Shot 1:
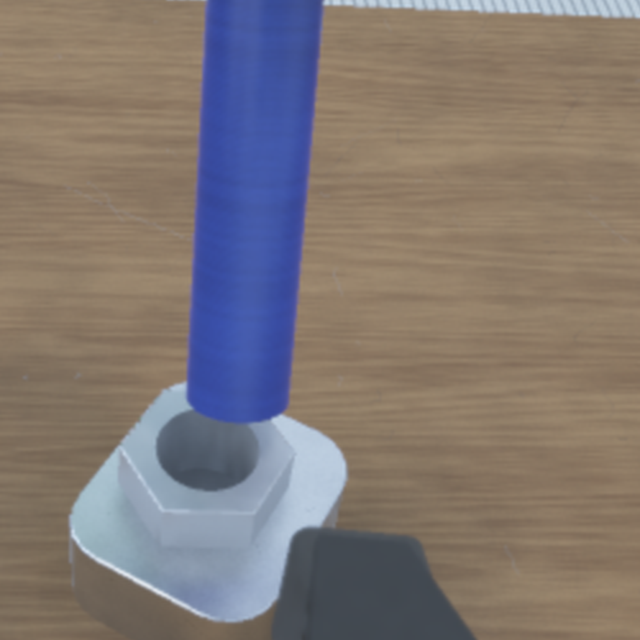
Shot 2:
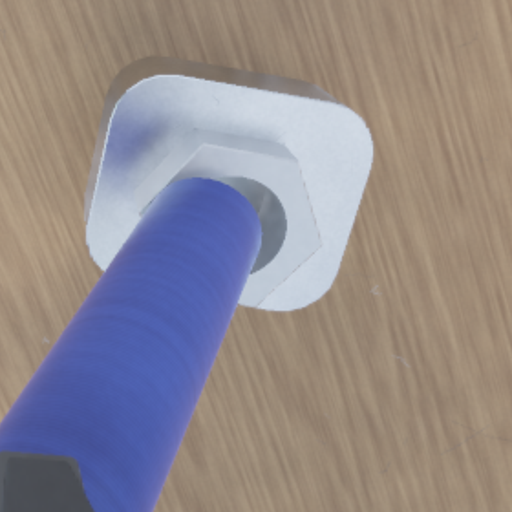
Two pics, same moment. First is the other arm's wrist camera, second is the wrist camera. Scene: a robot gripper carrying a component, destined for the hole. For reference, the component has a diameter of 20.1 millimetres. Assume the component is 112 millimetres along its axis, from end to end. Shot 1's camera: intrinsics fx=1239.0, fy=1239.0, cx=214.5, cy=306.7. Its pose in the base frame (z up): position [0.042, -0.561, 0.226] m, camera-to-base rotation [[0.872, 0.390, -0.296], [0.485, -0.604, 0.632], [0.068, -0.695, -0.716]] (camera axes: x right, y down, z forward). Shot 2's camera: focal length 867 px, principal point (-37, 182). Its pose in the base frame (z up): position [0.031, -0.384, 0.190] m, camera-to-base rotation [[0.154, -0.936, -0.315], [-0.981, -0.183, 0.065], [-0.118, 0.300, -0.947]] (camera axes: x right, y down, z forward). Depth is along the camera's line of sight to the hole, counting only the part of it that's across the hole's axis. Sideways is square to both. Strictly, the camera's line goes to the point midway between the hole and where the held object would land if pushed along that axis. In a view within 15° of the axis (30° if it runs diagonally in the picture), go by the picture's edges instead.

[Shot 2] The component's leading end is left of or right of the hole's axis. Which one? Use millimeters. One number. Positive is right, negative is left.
-4.5

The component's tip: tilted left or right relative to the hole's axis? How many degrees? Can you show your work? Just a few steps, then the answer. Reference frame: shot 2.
Tip at (203, 229)
50 mm back along its center line: (112, 396)
If it were straight, that would be at (261, 372)
The difference has a component of 148.3 px left
At about 7.9 px/mm, that's 148.3 / 7.9 = 18.8 mm
Its back end leans asin(18.8 / 50) = 22° that way, so its tip points right
Answer: Right, 22°

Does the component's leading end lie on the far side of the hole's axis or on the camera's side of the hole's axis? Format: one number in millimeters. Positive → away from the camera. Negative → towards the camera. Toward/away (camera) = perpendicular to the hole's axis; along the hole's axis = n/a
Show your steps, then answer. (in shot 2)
Shot 2: tip at (203, 229), hole at (230, 228)
Shot 1: tip at (237, 398), hole at (207, 448)
Let g be the gap along the axis, d the offset away from shot 2's camera, and s the offset to the right in shot 2
s ≈ -4.5 mm
In shot 2 it looks -1.7 mm out along the axis: 0.38 g + 0.92 d + 0.03 s = -1.7
In shot 1 it looks 10.2 mm out along the axis: 0.61 g - 0.15 d - 0.78 s = 10.2
Solving: g = 9.6 mm, d = -5.7 mm
Answer: -5.7

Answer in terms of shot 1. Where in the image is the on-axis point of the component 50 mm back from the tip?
(254, 149)

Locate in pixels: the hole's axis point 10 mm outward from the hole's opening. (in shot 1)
(211, 416)

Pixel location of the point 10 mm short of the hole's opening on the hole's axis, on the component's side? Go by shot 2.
(239, 248)

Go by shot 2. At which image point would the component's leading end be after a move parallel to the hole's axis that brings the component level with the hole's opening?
(195, 211)

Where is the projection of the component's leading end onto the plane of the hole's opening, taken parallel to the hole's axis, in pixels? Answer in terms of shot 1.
(233, 429)
